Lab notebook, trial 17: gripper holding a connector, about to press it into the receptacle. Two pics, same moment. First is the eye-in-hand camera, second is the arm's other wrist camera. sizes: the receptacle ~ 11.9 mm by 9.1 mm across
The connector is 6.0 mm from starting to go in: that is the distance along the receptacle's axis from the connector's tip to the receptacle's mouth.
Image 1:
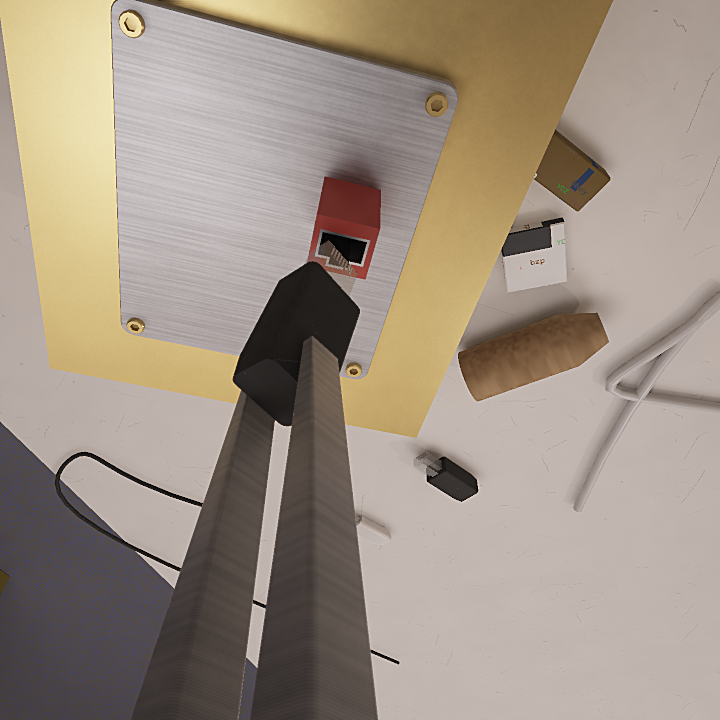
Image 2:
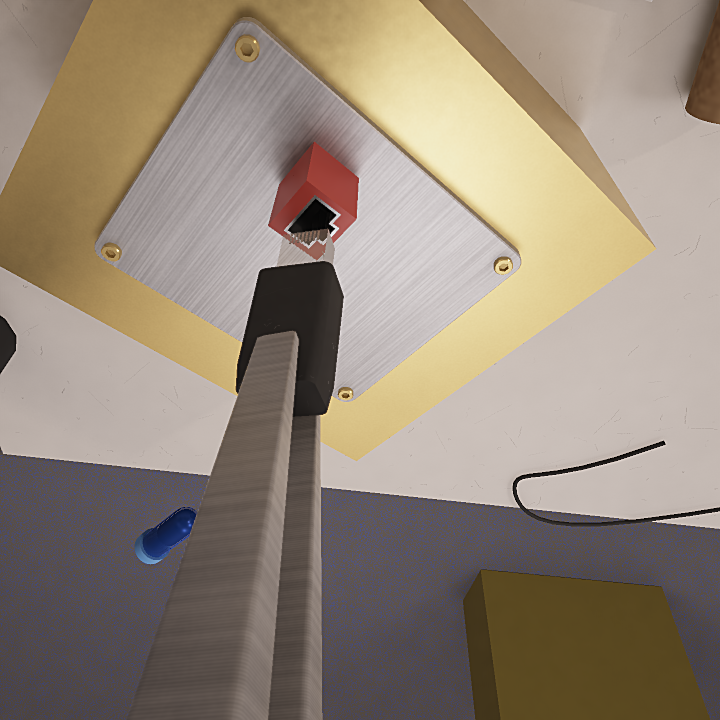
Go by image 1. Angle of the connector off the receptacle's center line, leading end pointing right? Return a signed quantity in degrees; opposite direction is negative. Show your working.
Leading end at (334, 262)
30 mm back along its center line: (302, 336)
If it were straight, that would be at (324, 334)
The difference has a component of 22.1 px left
At about 4.56 px/mm, that's 22.1 / 4.56 = 4.8 mm
Its tail end leans asin(4.8 / 30) = 9° that way, so its leading end points right
Final answer: 9
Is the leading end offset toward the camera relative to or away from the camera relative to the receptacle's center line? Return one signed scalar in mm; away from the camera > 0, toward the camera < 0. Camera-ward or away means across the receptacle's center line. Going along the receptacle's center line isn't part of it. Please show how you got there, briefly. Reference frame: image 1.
Image 1: leading end at (334, 262), receptacle at (342, 248)
Image 2: leading end at (309, 241), receptacle at (311, 222)
Let g be the gap along the axis, d the offset away from image 1's camera, and s the offset to the right in image 1
s ≈ -1.6 mm
In image 1 it looks 3.7 mm out along the axis: 0.5 g + 0.86 d + 0.01 s = 3.7
In image 2 it looks 0.1 mm across the axis (right is positive): 0.92 d + 0.39 s = 0.1
Solving: g = 6.1 mm, d = 0.8 mm
Final answer: 0.8
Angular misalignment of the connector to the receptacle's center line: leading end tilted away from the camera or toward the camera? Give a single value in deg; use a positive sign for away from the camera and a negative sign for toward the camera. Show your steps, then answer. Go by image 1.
Leading end at (334, 262)
30 mm back along its center line: (302, 336)
If it were straight, that would be at (324, 334)
The difference has a component of 6.8 px away from the camera
At about 3.55 px/mm, that's 6.8 / 3.55 = 1.9 mm
Its tail end leans asin(1.9 / 30) = 4° that way, so its leading end points toward the camera
Final answer: -4
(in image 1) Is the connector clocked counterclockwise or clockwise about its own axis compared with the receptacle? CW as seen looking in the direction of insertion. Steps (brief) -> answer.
Across its leading end, its midline runs from (319, 245) to (348, 278)
Matched to the receptacle, that would run from (312, 255) to (355, 269)
So it's rolled about 37° clockwise
Final answer: clockwise
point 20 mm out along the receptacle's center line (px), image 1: (337, 290)
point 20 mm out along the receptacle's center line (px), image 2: (304, 266)
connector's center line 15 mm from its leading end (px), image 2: (302, 283)
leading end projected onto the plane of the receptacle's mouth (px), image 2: (311, 228)
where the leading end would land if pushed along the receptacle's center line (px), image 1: (335, 250)
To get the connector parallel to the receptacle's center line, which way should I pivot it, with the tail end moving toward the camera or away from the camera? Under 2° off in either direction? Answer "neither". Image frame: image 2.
toward
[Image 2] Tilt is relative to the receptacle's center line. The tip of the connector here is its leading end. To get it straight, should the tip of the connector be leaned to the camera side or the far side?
Lean it 10° to the far side.
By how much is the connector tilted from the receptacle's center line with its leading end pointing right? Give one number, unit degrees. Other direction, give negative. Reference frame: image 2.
0
